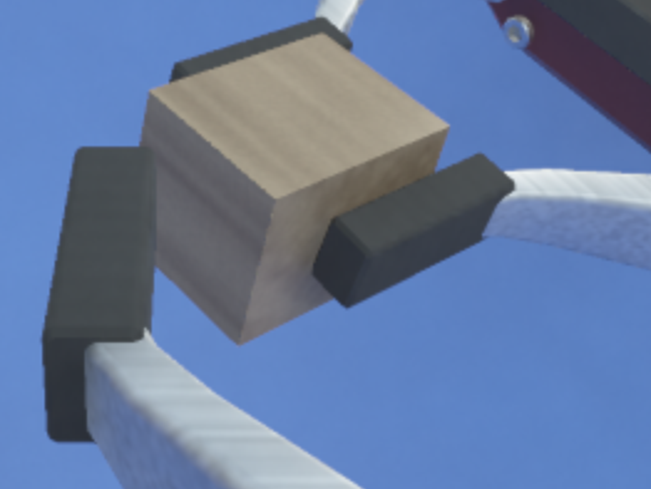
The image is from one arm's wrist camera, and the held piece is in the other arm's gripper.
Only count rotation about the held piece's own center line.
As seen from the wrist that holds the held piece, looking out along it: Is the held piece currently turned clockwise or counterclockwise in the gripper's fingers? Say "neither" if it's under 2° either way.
Clockwise

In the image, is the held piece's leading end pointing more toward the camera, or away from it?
Toward

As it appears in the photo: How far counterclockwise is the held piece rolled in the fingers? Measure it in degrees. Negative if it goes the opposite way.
+5
